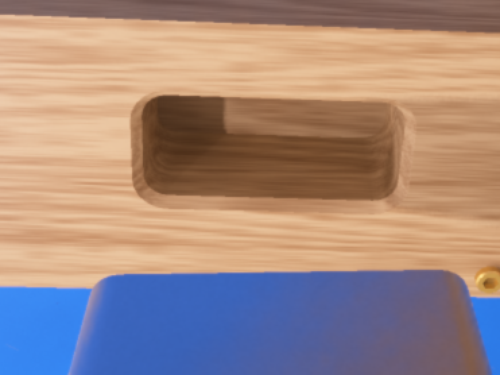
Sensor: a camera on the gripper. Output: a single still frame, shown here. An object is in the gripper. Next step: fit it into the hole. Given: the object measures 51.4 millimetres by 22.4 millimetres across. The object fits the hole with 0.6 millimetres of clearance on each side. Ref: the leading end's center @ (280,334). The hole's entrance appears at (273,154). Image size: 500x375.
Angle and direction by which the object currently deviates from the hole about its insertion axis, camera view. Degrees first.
3° counterclockwise

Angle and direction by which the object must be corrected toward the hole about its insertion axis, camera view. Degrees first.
3° clockwise

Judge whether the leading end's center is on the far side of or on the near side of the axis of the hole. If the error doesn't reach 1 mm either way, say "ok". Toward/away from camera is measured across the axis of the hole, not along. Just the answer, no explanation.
Near side

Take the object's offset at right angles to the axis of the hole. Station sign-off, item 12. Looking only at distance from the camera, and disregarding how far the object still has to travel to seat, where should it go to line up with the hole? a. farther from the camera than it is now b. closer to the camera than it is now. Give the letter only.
a

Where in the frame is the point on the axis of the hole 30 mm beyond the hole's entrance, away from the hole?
(272,250)

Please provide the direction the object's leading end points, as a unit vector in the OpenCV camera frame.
[-0.03, -0.44, 0.90]

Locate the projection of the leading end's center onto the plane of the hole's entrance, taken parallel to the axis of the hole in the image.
(279,122)

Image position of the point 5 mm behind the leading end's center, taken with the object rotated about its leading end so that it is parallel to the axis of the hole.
(280,361)

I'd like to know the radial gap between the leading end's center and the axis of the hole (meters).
0.0076 m
